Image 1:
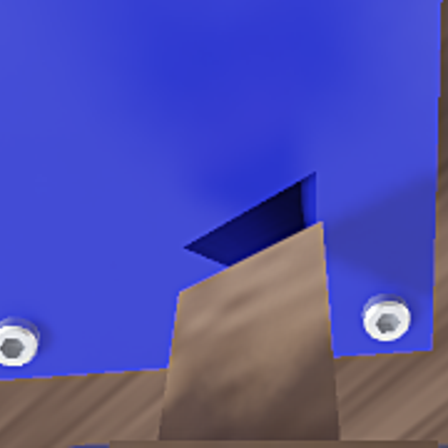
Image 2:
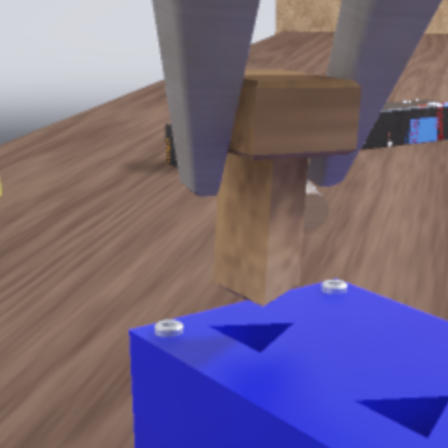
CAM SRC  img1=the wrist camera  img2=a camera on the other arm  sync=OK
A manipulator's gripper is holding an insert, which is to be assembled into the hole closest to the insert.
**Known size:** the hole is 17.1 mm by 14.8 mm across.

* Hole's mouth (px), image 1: (272, 242)
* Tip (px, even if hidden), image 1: (273, 285)
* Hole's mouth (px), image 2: (254, 333)
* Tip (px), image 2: (258, 294)
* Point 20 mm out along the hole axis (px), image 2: (254, 231)
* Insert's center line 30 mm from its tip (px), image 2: (268, 132)
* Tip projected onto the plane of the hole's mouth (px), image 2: (258, 334)
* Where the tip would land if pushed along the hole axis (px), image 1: (269, 234)
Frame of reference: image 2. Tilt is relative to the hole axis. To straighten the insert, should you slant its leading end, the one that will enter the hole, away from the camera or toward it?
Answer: away
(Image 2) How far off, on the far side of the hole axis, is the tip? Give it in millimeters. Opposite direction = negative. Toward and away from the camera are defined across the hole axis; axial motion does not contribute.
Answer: -1
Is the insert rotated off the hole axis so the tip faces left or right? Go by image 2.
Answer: Left
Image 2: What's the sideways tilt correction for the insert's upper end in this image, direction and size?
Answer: Left, 3°
